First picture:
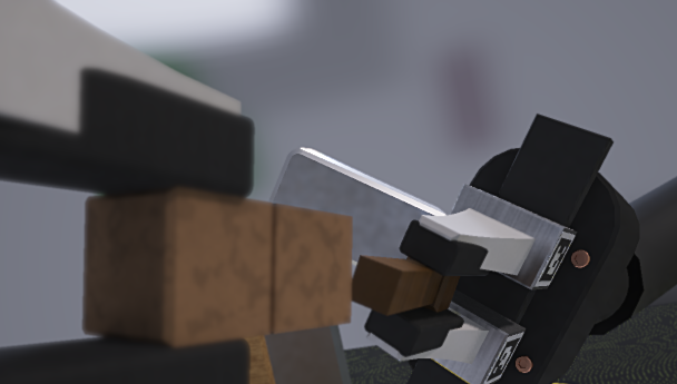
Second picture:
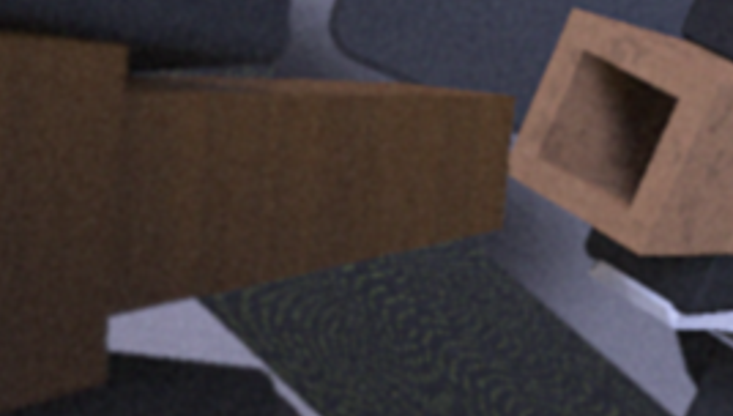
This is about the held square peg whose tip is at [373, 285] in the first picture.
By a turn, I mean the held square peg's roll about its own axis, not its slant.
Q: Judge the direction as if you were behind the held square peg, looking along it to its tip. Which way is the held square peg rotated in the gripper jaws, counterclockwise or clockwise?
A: Clockwise
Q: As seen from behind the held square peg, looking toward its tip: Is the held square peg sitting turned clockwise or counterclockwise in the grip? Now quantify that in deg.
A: 7° clockwise
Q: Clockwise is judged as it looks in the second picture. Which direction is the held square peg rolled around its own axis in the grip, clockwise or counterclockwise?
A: Clockwise
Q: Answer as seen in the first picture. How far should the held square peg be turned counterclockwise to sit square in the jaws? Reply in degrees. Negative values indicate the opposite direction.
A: -7
